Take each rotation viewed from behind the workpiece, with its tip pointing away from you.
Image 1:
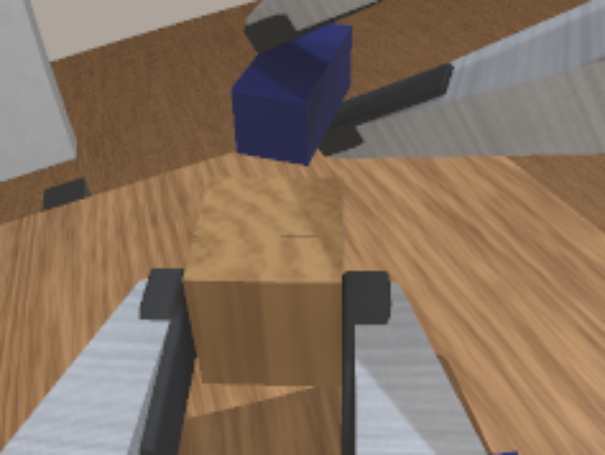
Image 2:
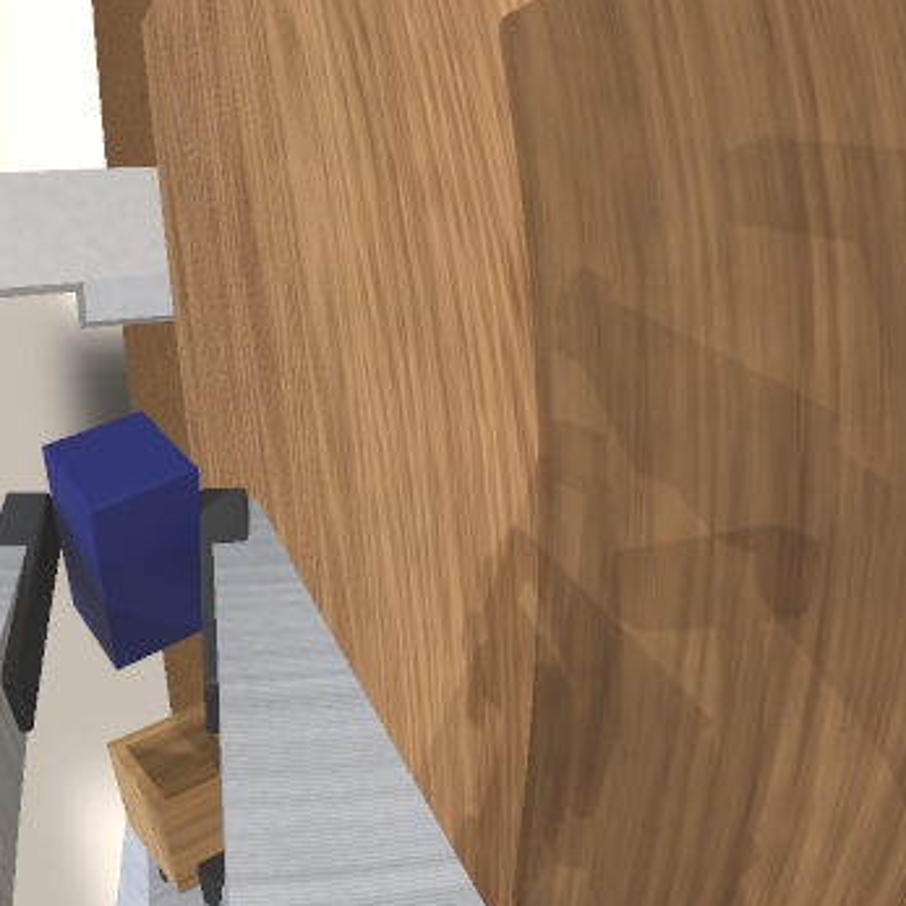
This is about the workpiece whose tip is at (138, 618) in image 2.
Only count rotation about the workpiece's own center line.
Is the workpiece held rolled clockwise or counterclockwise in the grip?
Counterclockwise
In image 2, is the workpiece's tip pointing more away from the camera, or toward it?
Away
